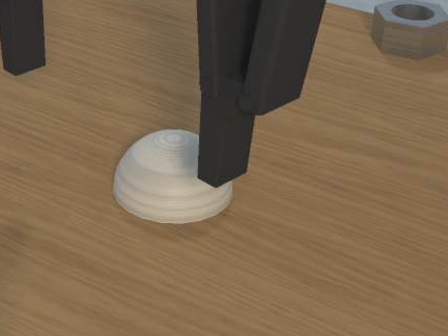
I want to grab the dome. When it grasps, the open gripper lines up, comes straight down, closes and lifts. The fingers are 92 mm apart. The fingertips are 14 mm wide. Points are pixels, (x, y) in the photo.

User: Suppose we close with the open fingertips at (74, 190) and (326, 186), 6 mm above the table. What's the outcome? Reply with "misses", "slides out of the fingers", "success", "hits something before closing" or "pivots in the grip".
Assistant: success
